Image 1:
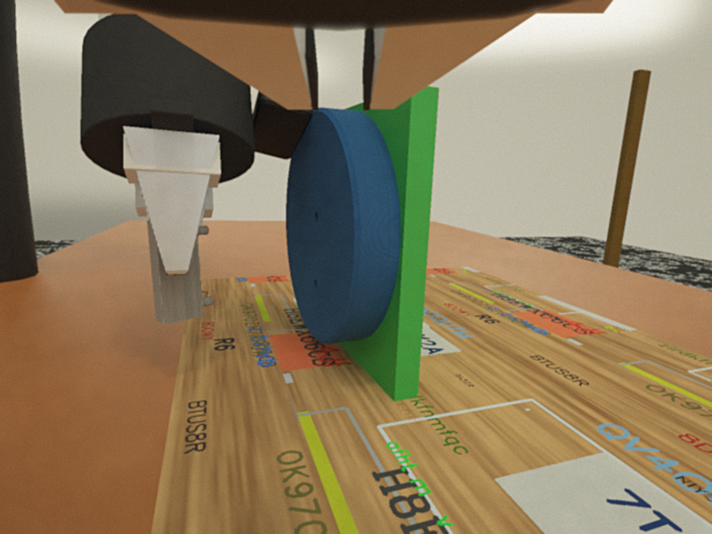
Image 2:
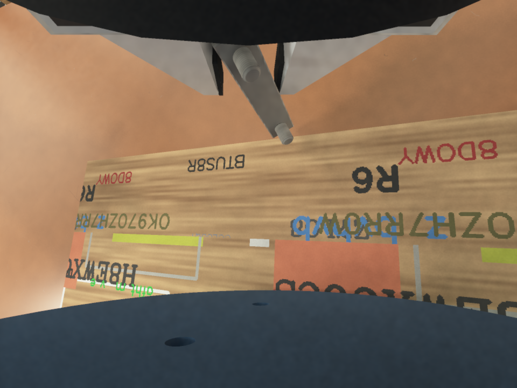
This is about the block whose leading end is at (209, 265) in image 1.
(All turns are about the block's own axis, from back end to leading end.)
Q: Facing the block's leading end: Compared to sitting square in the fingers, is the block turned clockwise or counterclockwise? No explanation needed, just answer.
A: Counterclockwise

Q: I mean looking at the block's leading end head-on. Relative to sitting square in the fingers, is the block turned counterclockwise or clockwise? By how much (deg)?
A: Counterclockwise, 22°
